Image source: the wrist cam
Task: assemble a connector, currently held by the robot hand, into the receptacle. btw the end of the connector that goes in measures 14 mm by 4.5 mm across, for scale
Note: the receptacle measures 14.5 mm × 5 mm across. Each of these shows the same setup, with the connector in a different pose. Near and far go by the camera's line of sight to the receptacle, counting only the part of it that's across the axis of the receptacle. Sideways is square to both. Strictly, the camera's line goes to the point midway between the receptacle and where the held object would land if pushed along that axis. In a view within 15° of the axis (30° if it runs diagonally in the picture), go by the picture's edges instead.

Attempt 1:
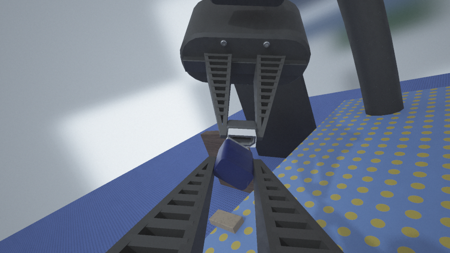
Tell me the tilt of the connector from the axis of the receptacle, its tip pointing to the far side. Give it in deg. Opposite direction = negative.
+1

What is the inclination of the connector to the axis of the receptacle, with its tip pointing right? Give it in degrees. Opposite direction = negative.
+2

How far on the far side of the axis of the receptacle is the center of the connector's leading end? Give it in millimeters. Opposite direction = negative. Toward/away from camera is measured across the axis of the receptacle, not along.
-0.4

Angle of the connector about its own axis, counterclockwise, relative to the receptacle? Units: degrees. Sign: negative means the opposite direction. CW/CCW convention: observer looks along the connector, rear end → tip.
-28

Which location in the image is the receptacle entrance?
(241, 140)

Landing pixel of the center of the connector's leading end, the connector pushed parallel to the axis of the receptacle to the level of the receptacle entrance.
(236, 140)

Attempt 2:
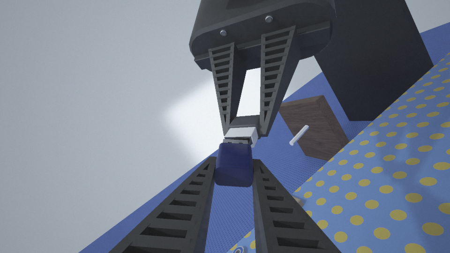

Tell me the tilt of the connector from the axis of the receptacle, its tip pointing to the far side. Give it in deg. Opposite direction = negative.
+14

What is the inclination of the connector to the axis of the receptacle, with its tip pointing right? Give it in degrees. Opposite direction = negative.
-13

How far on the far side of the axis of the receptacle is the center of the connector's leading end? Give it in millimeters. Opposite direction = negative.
-0.3

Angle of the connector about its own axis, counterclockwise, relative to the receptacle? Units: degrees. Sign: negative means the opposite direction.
-16

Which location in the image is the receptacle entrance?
(238, 142)

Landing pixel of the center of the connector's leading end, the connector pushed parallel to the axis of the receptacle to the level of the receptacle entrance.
(236, 140)

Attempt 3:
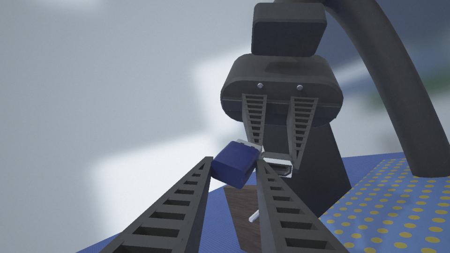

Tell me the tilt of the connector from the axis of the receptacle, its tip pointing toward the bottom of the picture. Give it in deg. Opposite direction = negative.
-16

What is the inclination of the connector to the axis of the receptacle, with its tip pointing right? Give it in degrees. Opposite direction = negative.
+14

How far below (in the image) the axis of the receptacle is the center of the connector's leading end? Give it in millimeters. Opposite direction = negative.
-16.0

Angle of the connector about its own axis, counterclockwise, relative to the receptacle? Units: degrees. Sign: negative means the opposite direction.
-9

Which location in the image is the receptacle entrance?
(277, 169)

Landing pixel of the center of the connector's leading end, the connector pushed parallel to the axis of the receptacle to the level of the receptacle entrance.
(250, 142)

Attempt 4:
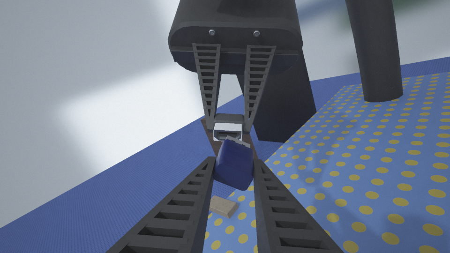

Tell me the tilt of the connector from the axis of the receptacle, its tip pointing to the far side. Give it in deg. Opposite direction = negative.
0

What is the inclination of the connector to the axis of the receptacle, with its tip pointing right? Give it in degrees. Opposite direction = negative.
+3

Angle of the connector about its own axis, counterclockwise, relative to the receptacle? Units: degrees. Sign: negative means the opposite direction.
-20

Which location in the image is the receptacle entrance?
(227, 135)

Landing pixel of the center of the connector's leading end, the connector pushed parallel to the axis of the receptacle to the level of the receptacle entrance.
(237, 136)

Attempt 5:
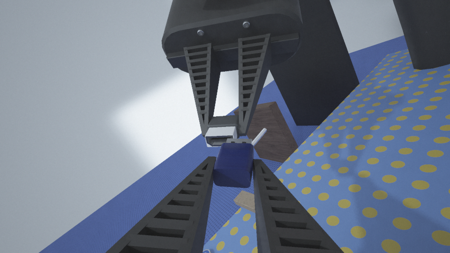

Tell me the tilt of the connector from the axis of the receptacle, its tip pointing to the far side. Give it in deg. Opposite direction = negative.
+2

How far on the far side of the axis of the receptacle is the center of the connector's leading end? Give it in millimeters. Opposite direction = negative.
-4.4

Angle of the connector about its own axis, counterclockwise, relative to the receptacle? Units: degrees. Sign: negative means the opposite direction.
-4

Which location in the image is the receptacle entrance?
(219, 141)

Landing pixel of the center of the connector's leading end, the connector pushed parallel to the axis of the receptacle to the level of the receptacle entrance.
(239, 140)

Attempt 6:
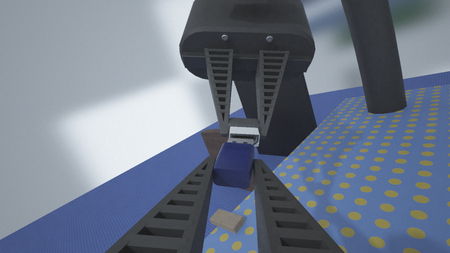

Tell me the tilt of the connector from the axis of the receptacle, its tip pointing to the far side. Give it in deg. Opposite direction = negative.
-6

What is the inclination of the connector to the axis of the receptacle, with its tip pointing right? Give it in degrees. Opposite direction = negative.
+9

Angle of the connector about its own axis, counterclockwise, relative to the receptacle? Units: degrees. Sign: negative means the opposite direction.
+4

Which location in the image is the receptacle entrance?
(244, 139)

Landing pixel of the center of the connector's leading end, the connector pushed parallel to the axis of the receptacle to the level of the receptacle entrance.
(240, 139)

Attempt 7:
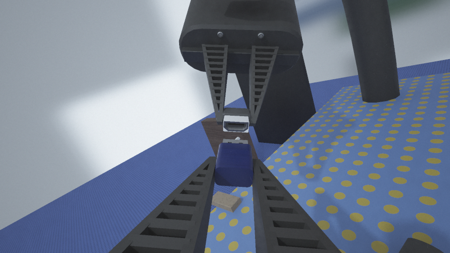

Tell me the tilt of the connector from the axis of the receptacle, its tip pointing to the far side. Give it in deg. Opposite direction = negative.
0

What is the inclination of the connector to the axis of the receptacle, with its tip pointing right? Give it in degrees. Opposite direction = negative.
0

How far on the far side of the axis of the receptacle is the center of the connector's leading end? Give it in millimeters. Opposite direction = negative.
0.0

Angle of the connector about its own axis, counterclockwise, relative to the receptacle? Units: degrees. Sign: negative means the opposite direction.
0

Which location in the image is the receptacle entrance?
(235, 126)

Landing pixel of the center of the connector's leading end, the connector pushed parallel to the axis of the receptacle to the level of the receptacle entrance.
(235, 126)

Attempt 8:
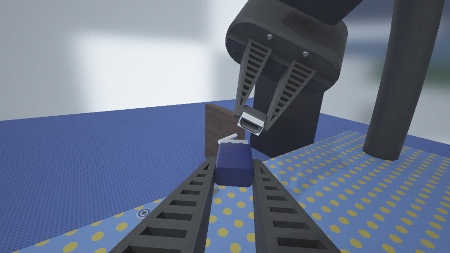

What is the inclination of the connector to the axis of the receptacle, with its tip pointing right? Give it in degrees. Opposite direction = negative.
-9

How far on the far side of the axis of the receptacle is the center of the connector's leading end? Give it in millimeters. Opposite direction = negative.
-0.8

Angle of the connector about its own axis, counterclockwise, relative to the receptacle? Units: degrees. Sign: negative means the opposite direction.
+22

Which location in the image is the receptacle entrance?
(250, 126)

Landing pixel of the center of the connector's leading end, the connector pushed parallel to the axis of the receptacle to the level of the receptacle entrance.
(242, 122)
